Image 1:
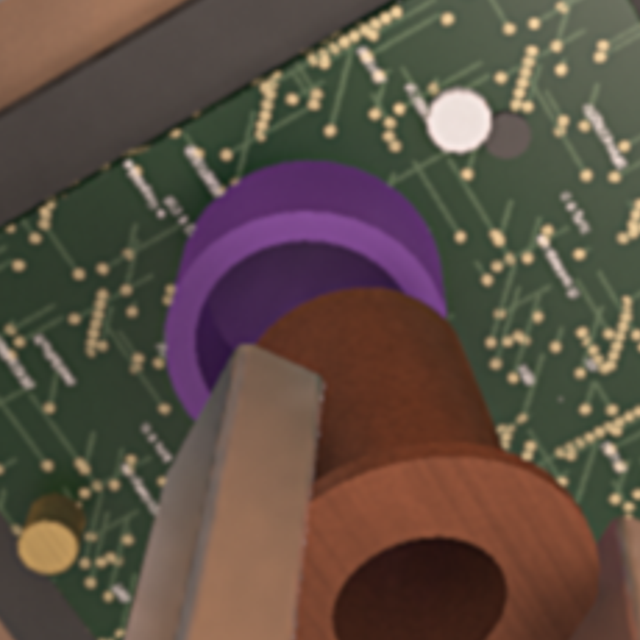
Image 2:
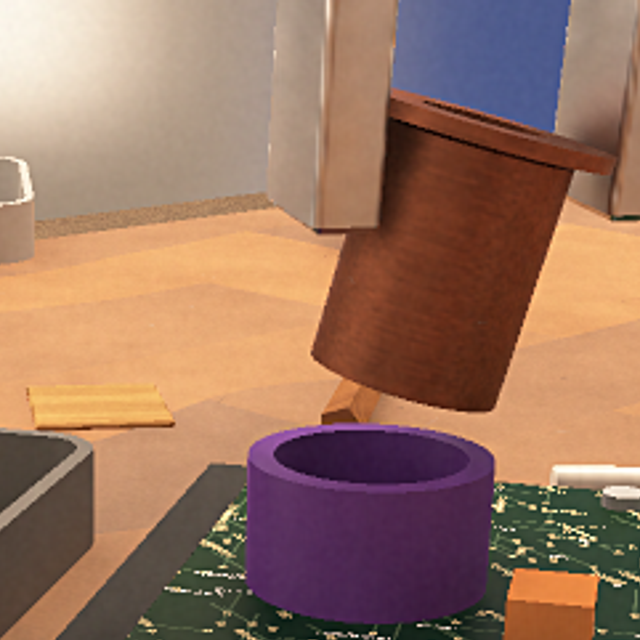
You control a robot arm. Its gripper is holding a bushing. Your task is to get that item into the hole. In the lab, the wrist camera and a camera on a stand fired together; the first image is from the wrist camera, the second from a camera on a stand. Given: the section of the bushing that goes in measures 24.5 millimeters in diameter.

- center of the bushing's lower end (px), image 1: (353, 385)
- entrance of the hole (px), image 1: (307, 344)
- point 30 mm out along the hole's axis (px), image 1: (297, 482)
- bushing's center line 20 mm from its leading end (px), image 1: (391, 510)
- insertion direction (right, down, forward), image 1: [-0.02, -0.29, 0.96]
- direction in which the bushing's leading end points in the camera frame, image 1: [-0.20, -0.44, 0.87]
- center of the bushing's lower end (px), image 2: (403, 379)
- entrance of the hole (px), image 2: (371, 455)
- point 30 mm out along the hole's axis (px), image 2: (382, 216)
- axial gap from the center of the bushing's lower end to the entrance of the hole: 9 mm
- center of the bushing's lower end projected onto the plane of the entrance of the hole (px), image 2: (399, 448)
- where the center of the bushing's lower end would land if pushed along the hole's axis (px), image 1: (353, 347)
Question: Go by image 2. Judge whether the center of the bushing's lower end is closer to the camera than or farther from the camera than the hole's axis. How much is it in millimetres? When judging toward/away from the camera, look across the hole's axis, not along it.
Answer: 4 mm farther
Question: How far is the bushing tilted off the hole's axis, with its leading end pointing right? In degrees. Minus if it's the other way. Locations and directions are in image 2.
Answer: -14.3
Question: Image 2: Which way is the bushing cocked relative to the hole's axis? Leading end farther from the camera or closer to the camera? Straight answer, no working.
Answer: closer
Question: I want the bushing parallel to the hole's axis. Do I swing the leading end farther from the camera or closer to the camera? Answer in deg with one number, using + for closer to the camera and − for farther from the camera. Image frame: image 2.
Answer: -2.1
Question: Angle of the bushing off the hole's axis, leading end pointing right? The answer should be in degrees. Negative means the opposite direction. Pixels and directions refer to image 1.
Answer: -10.9
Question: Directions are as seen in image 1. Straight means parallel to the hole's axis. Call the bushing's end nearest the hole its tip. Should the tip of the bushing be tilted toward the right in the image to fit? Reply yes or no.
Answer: yes
